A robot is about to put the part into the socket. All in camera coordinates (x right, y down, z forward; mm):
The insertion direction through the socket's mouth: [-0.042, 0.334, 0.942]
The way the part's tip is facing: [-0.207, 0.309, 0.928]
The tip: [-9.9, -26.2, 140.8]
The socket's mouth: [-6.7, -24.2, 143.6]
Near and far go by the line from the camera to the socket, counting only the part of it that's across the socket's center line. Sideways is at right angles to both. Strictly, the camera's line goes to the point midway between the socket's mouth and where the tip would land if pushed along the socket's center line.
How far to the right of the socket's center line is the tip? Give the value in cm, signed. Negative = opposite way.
-0.33
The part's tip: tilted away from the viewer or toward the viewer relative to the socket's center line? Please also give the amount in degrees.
away, 2°
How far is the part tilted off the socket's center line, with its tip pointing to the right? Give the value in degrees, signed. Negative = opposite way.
-10
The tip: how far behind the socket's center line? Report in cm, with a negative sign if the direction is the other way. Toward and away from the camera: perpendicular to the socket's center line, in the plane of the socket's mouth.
0.11
